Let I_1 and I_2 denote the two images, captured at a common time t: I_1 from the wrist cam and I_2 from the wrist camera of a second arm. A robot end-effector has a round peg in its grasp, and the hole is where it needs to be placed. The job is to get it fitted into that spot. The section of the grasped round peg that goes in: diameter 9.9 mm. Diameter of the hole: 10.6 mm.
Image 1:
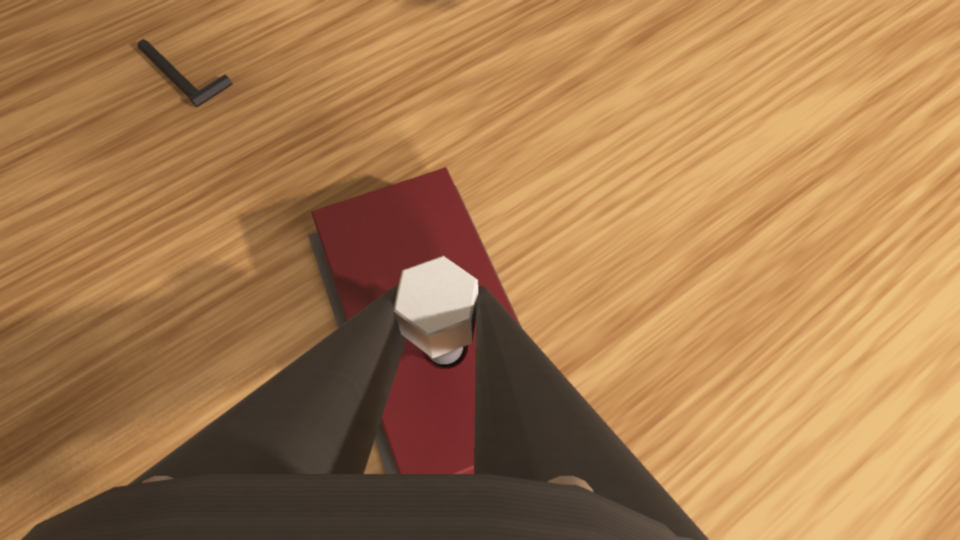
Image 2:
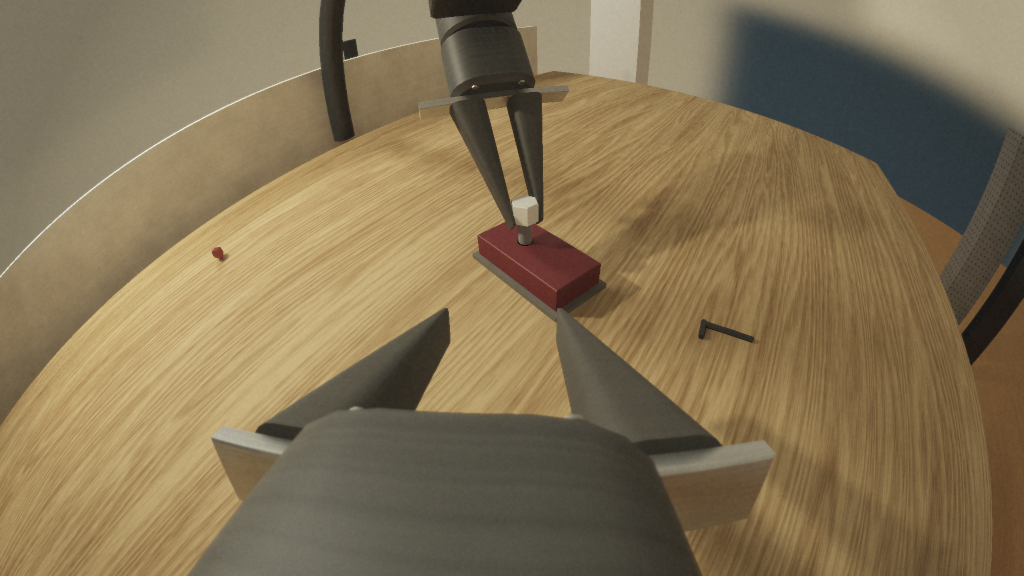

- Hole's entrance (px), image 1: (444, 346)
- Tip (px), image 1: (444, 346)
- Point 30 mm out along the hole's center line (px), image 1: (438, 300)
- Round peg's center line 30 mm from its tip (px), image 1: (436, 300)
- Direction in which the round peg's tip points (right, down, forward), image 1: [0.01, 0.45, 0.89]
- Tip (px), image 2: (525, 240)
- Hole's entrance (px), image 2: (525, 241)
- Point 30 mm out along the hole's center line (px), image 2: (524, 205)
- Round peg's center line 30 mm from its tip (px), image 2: (524, 205)
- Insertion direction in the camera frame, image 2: [0.02, 0.72, 0.69]
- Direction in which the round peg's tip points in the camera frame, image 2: [0.02, 0.72, 0.69]
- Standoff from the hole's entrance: 0.2 mm
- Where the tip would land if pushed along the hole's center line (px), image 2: (525, 241)
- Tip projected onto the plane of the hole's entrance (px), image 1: (444, 346)
